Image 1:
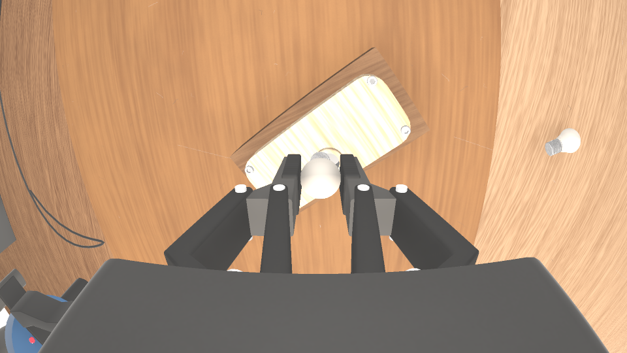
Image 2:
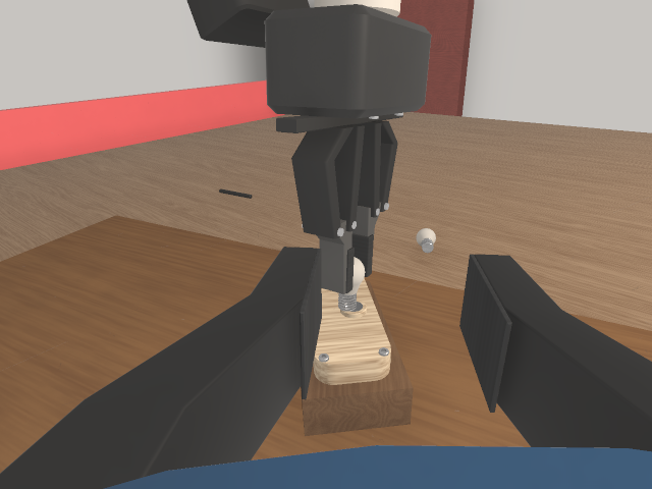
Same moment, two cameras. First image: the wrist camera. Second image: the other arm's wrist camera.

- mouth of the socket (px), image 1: (328, 163)
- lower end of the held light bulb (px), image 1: (320, 160)
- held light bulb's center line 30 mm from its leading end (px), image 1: (320, 182)
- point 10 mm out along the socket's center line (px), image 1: (327, 169)
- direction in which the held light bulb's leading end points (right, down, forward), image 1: [0.00, -0.40, 0.92]
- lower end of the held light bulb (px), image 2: (347, 307)
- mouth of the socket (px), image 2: (353, 306)
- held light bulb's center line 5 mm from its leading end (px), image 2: (347, 300)
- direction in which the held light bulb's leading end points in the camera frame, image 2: [-0.02, 0.94, 0.35]
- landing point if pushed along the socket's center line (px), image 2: (347, 309)
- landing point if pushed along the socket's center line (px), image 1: (320, 159)
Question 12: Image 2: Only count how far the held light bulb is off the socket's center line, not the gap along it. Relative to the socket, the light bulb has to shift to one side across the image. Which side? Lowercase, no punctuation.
right
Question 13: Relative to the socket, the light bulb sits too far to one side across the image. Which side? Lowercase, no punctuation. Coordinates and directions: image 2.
left
